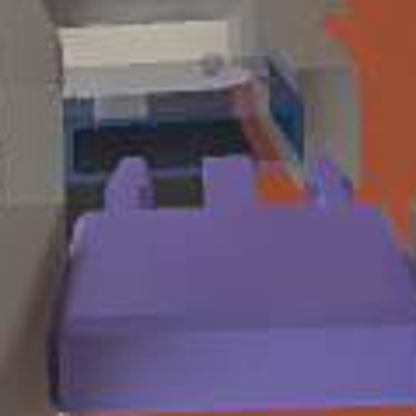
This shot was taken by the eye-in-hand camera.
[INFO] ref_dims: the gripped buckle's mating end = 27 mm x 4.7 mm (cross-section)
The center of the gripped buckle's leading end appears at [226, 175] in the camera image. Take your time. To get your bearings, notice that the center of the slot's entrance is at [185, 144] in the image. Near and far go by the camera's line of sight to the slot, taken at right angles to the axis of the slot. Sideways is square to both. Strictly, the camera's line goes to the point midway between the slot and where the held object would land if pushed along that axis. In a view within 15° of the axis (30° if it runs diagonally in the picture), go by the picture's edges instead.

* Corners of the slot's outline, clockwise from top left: [72, 128], [294, 114], [295, 159], [73, 175]
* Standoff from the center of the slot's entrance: 10.6 mm
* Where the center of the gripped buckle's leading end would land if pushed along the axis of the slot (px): [213, 144]
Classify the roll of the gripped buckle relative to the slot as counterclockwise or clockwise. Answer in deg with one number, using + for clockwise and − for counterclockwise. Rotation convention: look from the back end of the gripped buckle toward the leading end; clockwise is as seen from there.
0.0
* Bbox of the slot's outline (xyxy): [72, 114, 295, 175]
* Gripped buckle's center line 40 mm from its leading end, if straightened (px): [304, 362]
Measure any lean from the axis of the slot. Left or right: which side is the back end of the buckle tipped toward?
Left
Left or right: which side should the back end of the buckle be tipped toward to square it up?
Right
